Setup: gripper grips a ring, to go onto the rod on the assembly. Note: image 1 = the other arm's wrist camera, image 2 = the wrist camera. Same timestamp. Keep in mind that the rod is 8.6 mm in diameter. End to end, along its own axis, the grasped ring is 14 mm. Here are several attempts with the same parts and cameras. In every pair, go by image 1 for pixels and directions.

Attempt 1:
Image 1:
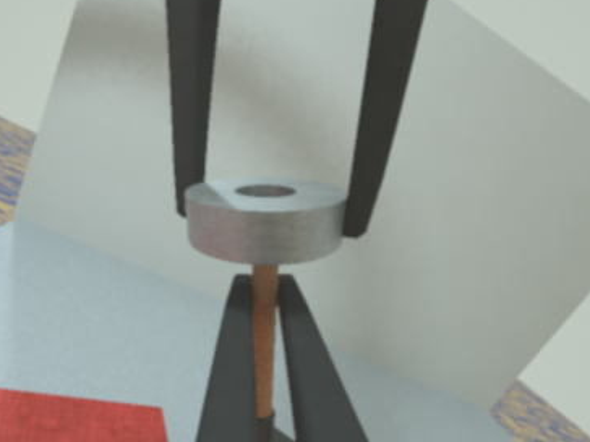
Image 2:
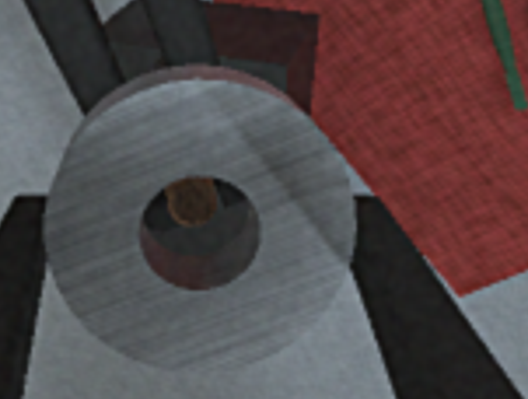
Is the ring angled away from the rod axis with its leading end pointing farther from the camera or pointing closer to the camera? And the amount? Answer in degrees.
0°
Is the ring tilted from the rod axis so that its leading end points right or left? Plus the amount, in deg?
0°
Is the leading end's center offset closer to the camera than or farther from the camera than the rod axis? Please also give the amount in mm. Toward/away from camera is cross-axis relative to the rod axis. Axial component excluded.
Closer, 2 mm
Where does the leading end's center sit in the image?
(264, 236)
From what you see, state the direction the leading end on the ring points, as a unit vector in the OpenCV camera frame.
[0.00, 0.91, 0.41]

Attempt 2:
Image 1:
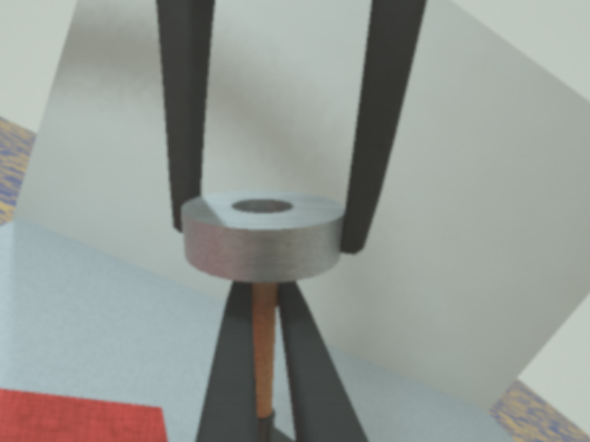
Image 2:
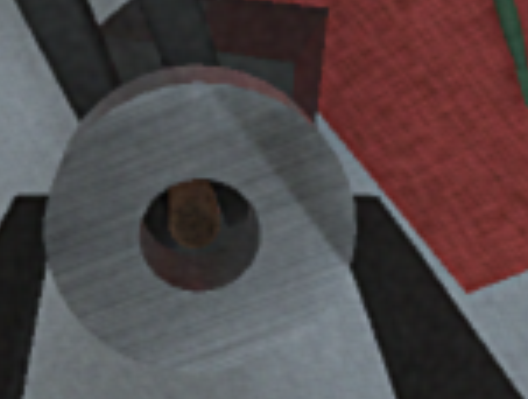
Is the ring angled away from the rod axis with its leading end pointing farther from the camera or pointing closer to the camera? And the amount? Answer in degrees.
0°
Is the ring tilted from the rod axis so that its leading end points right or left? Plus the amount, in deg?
0°
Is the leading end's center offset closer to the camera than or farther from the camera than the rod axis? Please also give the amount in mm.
Closer, 4 mm
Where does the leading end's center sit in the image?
(261, 251)
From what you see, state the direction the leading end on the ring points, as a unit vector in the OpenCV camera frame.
[0.01, 0.92, 0.40]
